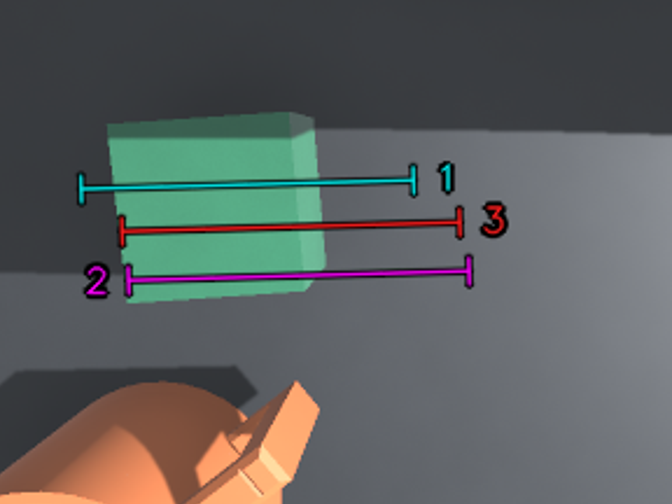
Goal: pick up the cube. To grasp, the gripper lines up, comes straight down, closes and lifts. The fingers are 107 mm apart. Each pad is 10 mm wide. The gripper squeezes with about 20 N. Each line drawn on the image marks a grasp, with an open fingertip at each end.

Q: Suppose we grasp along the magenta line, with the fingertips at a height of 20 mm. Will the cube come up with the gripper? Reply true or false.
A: false
